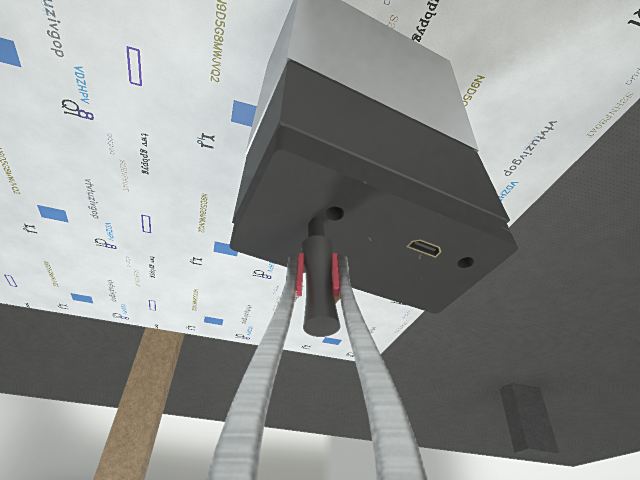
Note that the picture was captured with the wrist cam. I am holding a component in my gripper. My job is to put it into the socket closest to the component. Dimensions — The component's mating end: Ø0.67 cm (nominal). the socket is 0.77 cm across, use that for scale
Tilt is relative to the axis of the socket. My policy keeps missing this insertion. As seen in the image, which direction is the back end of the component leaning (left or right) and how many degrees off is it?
Right, 3 degrees
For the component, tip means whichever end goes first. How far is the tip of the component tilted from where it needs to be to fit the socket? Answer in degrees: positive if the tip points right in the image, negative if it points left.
-3°
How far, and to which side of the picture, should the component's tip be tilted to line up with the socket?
3° to the right
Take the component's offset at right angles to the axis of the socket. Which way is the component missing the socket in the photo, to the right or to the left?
It's missing it to the left.
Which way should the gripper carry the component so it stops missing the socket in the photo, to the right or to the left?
It should carry it to the right.
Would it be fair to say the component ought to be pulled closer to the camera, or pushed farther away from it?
pulled
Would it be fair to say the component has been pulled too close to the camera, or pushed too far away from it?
pushed
